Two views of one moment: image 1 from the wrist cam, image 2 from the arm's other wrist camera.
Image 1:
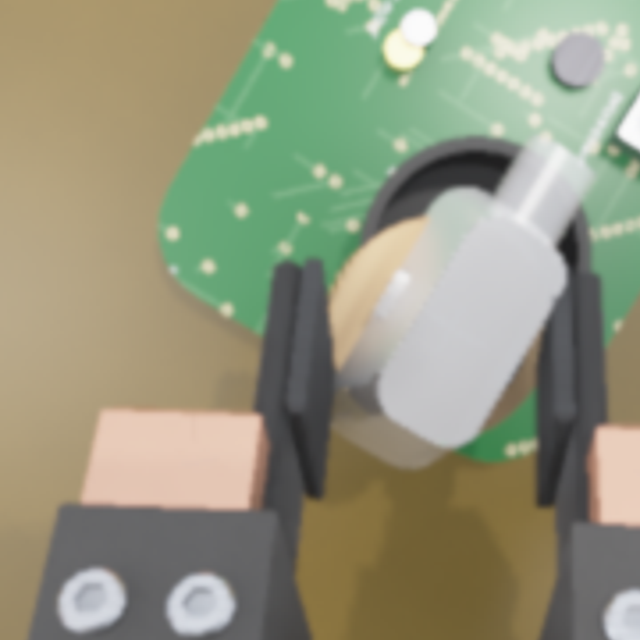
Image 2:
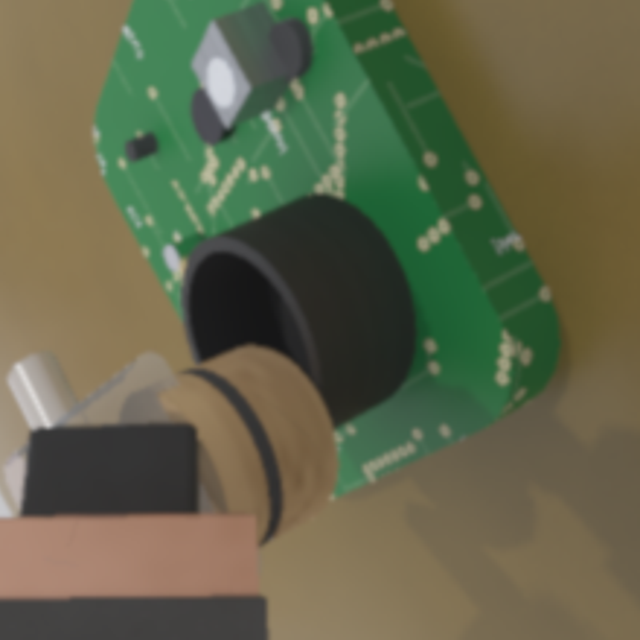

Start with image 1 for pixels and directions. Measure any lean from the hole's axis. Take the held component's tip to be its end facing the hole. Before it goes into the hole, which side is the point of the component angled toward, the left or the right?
It's angled toward the left.

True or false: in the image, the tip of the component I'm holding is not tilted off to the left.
False

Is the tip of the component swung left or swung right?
It's swung left.

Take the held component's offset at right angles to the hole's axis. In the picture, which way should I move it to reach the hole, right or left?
right

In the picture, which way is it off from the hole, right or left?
left

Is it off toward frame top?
No

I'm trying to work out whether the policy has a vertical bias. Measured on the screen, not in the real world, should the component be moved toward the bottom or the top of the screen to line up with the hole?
Top

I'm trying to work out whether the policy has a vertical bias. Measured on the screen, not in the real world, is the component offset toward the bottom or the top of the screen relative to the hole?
Bottom
